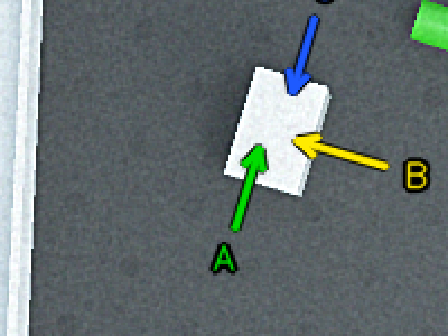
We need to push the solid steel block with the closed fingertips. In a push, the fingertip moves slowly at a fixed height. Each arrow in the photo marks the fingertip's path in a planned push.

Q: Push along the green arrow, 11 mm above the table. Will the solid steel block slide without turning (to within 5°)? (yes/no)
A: no
